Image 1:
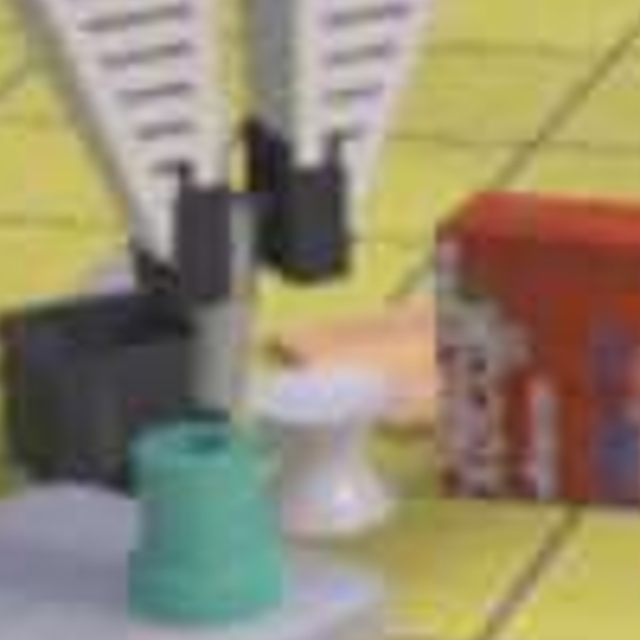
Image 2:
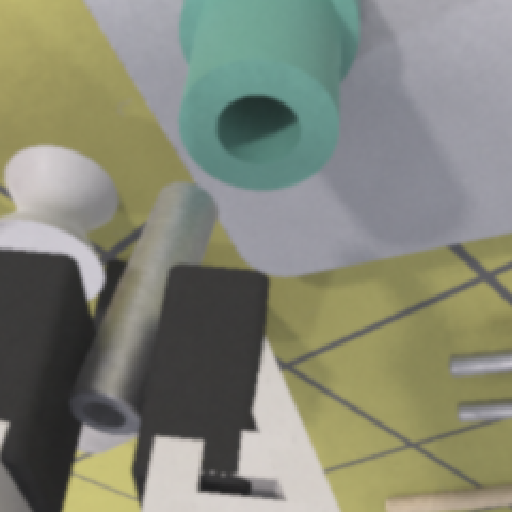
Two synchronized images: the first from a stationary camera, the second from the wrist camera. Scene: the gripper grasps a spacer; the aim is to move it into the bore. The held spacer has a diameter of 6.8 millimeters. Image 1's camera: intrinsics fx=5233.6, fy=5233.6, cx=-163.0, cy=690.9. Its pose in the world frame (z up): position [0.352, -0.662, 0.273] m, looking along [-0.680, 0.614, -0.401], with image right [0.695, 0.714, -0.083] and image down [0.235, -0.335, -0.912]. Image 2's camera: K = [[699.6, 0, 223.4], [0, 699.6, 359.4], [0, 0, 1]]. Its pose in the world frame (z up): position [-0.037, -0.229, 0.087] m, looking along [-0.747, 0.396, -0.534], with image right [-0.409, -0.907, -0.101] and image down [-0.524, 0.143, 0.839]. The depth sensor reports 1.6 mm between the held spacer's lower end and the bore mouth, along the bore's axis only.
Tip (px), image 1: [217, 399]
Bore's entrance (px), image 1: [196, 444]
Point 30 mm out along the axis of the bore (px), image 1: [183, 221]
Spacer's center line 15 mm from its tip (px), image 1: [229, 290]
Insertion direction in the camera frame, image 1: [0.08, 0.91, 0.40]
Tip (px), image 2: [188, 207]
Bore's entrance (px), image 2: [258, 131]
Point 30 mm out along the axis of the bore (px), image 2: [228, 394]
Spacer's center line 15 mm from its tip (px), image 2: [147, 308]
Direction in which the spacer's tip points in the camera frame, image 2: [0.23, -0.78, 0.58]
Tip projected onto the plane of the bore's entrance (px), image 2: [189, 196]
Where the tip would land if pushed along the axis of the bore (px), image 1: [218, 410]
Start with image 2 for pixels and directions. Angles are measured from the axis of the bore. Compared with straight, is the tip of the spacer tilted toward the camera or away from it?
The tip is tilted 3.3° away from the camera.
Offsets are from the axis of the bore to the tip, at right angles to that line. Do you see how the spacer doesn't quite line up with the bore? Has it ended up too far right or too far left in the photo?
It's ended up too far left.
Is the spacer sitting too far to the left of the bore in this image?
Yes
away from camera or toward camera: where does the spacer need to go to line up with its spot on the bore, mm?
toward camera, 10.3 mm
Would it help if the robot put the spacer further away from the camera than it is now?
No
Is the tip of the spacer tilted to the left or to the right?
The tip is tilted to the right.
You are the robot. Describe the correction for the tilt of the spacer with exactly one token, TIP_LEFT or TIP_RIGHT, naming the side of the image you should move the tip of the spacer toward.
TIP_LEFT
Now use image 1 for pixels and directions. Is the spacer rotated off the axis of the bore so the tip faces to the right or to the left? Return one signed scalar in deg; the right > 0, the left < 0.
-8.7
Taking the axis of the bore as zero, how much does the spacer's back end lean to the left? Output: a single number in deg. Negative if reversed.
-8.7
